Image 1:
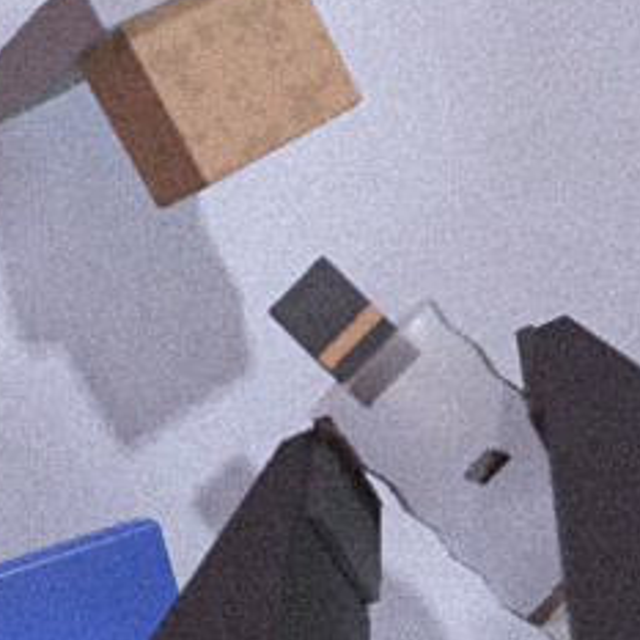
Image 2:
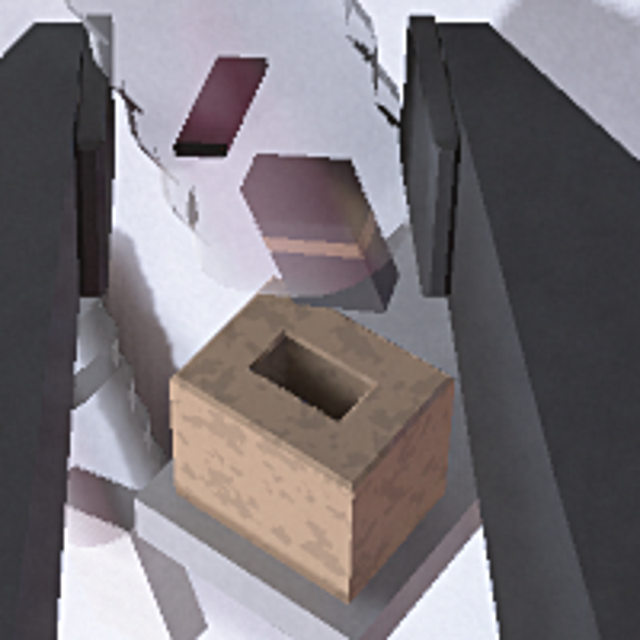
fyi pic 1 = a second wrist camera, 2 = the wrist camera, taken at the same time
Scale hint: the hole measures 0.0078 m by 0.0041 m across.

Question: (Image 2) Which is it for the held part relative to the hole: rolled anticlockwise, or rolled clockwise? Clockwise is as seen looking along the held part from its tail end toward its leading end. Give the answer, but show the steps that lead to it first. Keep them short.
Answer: Across its leading end, its midline runs from (302, 287) to (394, 296)
Matched to the hole, that would run from (309, 276) to (387, 307)
So it's rolled about 16° anticlockwise
Answer: anticlockwise
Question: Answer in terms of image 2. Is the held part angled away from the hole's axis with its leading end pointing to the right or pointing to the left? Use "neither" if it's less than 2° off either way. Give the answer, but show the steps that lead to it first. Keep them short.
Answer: Leading end at (347, 292)
20 mm back along its center line: (258, 92)
If it were straight, that would be at (355, 78)
The difference has a component of 96.7 px to the left
At about 16.13 px/mm, that's 96.7 / 16.13 = 6.0 mm
Its tail end leans asin(6.0 / 20) = 17° that way, so its leading end points to the right
Answer: right
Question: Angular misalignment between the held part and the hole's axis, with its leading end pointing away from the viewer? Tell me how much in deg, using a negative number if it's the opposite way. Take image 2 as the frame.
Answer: +1
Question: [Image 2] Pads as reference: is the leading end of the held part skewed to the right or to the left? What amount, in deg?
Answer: right, 19°
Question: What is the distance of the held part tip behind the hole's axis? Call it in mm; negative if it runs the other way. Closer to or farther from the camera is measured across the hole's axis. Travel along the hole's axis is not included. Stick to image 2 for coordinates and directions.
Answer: -1.4
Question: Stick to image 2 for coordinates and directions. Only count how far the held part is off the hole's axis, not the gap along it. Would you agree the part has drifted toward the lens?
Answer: Yes
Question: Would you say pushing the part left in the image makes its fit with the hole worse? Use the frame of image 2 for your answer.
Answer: No
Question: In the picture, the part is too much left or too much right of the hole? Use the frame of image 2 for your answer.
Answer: Too much right
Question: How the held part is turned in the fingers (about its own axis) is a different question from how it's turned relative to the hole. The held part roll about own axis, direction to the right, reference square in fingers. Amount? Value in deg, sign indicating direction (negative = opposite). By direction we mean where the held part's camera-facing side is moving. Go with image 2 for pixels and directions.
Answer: -22
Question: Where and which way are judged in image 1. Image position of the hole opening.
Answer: (260, 157)
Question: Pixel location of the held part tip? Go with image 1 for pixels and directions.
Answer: (294, 283)
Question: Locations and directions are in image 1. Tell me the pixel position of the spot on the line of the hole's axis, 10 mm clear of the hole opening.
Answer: (314, 259)
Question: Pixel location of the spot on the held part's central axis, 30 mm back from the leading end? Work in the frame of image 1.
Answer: (531, 518)
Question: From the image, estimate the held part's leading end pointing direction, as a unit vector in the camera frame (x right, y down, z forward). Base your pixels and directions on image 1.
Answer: [-0.71, -0.70, -0.13]
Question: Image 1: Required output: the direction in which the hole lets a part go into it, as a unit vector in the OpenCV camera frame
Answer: [-0.46, -0.86, -0.21]
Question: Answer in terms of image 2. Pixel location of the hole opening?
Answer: (312, 375)
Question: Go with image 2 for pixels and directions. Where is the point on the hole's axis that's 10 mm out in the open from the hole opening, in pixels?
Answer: (313, 284)
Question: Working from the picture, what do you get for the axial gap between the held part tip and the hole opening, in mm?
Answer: 10.9 mm
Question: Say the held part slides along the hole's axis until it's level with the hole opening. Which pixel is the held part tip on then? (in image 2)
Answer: (344, 392)
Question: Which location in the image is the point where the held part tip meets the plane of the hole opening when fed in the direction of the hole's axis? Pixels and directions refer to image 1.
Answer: (233, 171)
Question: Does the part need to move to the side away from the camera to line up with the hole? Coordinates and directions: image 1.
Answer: Yes
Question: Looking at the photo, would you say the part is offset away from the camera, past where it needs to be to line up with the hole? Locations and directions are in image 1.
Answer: No
